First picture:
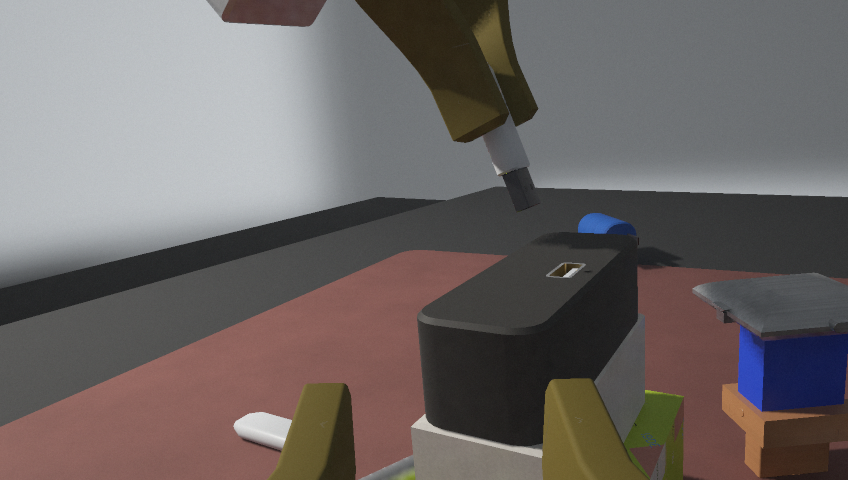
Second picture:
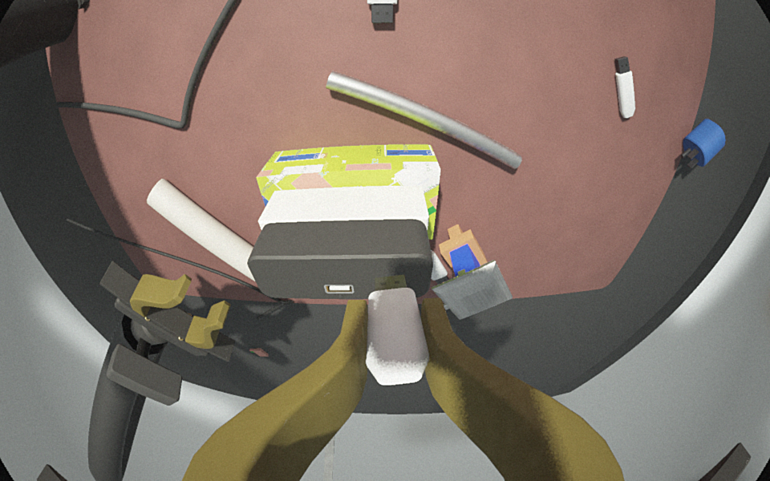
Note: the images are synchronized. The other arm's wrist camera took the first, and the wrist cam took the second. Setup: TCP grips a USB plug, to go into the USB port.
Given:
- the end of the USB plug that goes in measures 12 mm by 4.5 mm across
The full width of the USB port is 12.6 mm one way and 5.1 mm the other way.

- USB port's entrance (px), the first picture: (566, 270)
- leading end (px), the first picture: (529, 207)
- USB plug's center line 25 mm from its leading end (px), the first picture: (499, 131)
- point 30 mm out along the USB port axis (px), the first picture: (562, 154)
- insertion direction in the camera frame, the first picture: [0.08, 0.97, 0.22]
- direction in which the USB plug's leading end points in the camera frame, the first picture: [0.37, 0.93, 0.00]
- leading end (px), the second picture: (390, 280)
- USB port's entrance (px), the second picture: (339, 289)
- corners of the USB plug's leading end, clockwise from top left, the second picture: (374, 277), (404, 274), (405, 283), (376, 287)
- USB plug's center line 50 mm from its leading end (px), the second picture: (399, 377)
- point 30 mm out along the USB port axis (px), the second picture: (332, 344)
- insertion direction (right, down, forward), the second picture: [-0.01, -0.67, 0.75]
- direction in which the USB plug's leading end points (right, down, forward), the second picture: [-0.03, -0.35, 0.93]
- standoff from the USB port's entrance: 11 mm
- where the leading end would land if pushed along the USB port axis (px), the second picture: (389, 260)
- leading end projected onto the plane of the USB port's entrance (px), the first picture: (530, 244)
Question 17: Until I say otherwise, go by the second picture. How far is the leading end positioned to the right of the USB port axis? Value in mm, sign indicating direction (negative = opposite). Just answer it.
22
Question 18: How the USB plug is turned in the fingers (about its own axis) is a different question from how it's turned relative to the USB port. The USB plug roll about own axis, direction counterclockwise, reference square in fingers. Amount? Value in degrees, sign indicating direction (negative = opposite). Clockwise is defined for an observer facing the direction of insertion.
6
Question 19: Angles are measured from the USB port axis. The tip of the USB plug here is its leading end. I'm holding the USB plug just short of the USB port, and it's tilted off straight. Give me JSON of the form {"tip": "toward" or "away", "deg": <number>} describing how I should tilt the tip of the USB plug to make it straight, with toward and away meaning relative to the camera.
{"tip": "toward", "deg": 21}
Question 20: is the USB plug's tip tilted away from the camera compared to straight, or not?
yes
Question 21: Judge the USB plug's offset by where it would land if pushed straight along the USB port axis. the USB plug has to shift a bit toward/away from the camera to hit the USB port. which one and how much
away, 22 mm
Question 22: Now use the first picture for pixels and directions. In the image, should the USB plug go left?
No
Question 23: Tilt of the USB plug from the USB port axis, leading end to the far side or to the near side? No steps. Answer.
near side
